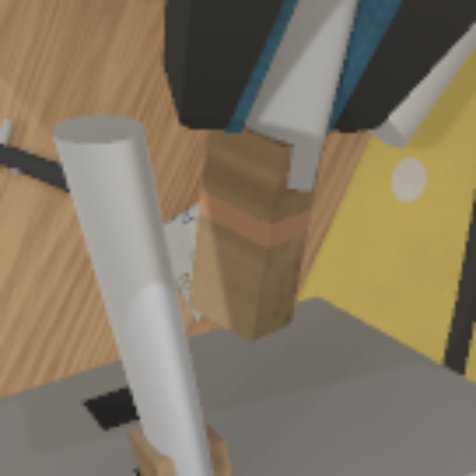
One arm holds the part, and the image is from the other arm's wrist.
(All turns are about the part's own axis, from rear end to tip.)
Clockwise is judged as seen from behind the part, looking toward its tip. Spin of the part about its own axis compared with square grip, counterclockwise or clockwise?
counterclockwise
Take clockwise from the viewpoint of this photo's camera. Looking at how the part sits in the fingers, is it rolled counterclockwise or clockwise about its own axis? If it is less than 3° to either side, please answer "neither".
counterclockwise
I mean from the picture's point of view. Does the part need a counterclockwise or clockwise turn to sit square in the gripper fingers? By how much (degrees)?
28° clockwise
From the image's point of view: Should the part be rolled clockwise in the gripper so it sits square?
yes
